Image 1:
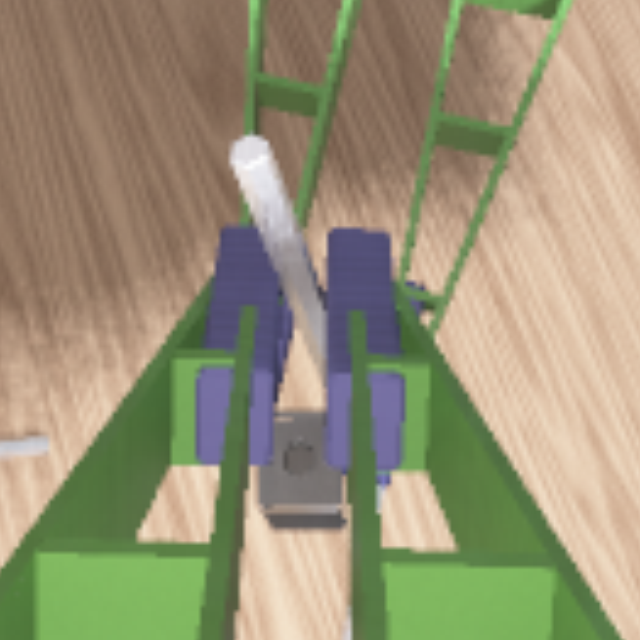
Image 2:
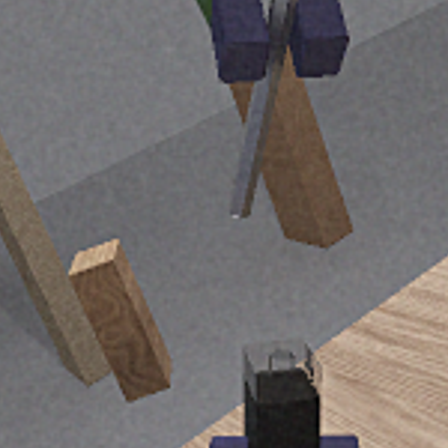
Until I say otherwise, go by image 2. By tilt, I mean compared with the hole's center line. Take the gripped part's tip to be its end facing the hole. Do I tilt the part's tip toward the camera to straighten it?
Yes.

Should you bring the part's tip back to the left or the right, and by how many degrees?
The right, 11°

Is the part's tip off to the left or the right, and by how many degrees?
The left, 11°

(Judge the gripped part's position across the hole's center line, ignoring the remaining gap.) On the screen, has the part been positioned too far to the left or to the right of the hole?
It has been positioned too far to the left.

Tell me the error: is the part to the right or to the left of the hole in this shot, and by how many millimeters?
To the left, 8.0 millimeters

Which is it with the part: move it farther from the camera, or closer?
Move it farther from the camera, 2.8 mm.

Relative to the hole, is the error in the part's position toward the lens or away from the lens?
Toward the lens

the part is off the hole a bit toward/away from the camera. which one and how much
toward, 2.8 mm
